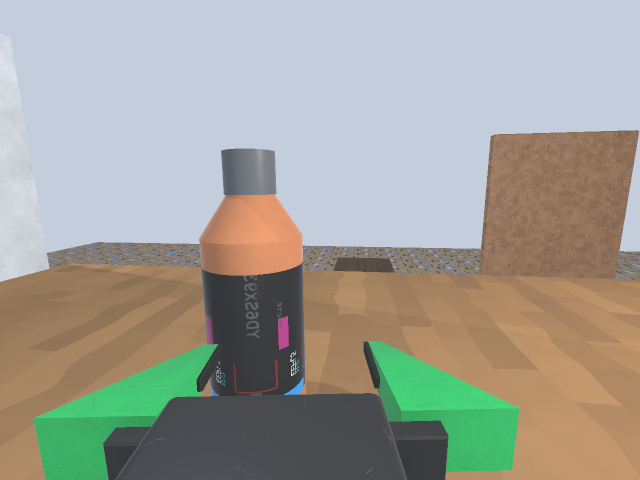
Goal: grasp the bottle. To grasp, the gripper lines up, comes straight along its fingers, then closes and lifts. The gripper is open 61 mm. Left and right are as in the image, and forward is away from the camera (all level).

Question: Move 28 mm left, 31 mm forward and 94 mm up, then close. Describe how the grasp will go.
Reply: The fingers miss it, and close on air.

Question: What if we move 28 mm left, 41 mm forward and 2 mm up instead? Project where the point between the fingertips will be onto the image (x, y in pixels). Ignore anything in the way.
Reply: (249, 306)

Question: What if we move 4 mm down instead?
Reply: (293, 356)

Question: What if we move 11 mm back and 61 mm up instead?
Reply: (287, 208)

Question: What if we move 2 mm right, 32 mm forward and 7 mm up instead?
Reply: (301, 303)

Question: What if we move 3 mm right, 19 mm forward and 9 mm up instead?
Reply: (303, 310)

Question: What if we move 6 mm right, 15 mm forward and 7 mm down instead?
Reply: (309, 344)

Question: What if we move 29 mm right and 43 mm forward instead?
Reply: (350, 307)

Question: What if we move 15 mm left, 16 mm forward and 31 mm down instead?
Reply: (267, 387)
